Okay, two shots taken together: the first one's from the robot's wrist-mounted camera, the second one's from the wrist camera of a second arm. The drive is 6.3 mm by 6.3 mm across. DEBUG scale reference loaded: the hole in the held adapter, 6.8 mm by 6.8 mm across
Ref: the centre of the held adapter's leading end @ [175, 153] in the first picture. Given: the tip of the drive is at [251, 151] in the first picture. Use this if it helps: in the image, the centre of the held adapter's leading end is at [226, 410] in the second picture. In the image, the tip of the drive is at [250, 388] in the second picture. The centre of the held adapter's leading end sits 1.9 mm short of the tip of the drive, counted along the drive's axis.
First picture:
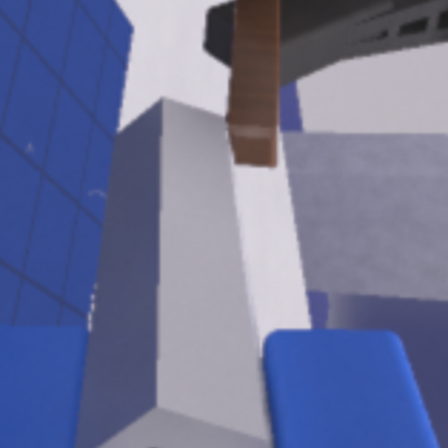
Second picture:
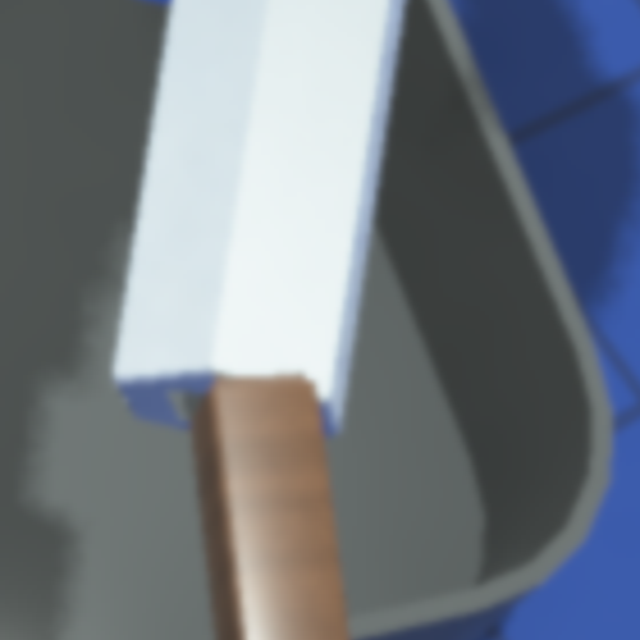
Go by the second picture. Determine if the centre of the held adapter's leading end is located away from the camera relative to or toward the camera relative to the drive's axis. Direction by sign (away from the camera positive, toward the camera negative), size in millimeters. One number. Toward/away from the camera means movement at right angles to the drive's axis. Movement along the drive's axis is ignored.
8.7

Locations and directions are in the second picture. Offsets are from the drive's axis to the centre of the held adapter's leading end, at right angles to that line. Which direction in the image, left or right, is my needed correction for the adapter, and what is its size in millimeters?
Right, 1.5 mm

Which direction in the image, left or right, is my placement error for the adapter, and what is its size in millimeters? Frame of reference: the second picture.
Left, 1.5 mm

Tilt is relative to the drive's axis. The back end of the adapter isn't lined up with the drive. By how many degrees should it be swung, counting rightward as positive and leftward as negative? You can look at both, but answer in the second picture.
-15°

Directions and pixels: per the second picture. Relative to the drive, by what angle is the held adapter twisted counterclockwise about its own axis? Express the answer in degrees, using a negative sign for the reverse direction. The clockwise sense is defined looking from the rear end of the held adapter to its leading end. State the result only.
-19

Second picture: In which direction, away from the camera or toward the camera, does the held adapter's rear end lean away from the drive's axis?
Toward

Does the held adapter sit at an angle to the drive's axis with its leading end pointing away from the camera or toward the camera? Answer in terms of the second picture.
Away
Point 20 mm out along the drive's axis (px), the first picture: [245, 289]
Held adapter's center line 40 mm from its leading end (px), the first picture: [178, 410]
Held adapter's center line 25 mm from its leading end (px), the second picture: [286, 22]
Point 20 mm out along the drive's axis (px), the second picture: [211, 69]
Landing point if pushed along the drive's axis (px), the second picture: [230, 439]
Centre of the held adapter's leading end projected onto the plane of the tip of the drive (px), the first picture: [177, 142]

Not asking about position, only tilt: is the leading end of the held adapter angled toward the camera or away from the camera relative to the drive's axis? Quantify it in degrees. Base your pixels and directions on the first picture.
Away, 14°

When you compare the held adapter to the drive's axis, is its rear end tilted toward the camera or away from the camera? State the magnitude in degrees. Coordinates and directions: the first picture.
Toward, 14°

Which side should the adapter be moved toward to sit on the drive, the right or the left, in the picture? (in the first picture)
right

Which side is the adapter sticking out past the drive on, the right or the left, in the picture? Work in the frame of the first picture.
left
